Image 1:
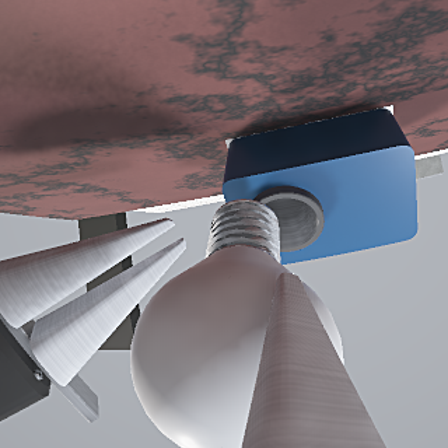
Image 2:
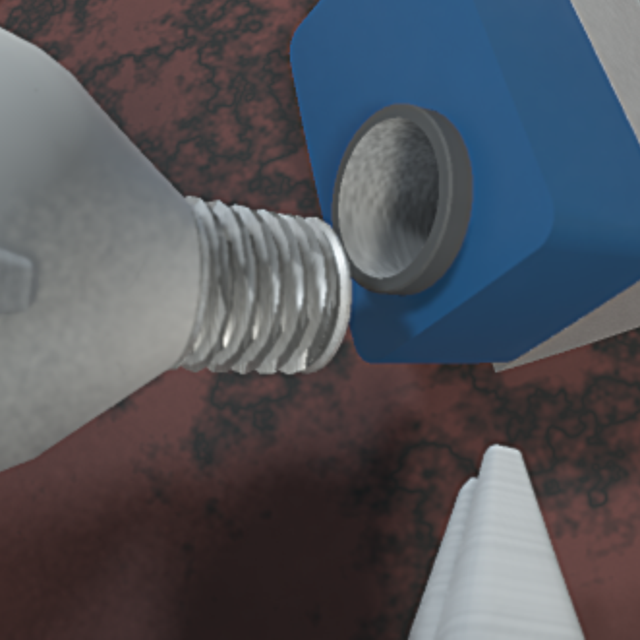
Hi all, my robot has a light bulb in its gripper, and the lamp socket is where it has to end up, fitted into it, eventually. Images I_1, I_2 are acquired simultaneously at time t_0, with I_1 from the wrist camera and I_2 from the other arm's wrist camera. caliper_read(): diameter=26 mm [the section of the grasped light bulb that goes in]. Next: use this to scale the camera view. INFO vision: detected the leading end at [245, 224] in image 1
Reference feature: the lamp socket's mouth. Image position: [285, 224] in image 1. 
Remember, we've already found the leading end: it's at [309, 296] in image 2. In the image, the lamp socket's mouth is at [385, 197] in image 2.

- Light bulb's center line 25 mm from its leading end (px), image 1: [242, 272]
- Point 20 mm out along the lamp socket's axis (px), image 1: [287, 258]
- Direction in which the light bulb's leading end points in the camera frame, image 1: [-0.01, -0.48, 0.88]
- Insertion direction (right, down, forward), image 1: [-0.01, -0.48, 0.88]
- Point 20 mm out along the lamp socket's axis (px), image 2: [284, 178]
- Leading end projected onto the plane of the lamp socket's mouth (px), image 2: [361, 300]
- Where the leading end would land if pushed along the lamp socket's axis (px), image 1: [246, 206]
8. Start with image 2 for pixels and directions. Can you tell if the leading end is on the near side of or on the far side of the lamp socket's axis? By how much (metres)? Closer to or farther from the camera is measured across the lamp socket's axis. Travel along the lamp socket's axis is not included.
0.0033 m to the far side
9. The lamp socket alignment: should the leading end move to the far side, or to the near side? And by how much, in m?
0.0033 m to the near side
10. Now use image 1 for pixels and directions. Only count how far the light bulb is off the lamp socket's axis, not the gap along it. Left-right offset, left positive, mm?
15.7 mm
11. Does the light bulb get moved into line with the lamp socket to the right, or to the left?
right
